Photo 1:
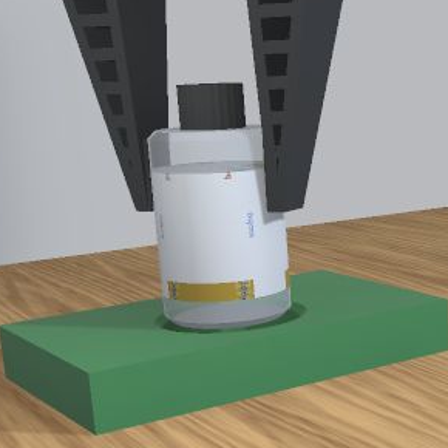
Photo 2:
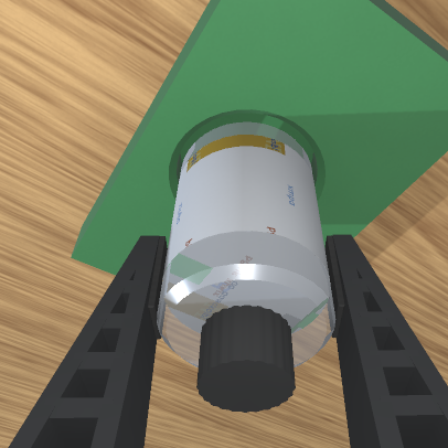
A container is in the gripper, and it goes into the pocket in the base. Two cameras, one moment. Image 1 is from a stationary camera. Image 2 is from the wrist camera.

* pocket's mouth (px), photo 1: (231, 314)
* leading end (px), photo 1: (228, 315)
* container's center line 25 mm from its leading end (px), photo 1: (221, 229)
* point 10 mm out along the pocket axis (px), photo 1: (228, 281)
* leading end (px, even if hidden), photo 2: (246, 176)
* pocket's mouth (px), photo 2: (247, 180)
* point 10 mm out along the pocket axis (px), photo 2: (247, 203)
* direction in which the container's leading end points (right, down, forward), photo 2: [0.00, -0.69, 0.73]
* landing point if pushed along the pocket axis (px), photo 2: (246, 175)
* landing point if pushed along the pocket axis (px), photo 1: (228, 316)

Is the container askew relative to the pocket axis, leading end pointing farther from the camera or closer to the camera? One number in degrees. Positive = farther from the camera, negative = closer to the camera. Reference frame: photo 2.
0

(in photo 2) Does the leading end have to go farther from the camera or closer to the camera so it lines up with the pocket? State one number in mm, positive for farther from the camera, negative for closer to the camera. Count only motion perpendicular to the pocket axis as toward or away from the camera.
+1.6

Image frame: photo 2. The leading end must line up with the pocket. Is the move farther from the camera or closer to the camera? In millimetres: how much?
1.6 mm farther
